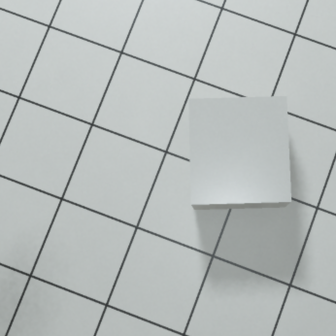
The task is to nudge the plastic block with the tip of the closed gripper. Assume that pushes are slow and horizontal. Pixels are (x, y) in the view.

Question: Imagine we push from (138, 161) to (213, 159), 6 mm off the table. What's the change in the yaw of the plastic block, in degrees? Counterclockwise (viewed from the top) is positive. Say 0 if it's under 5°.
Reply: 0
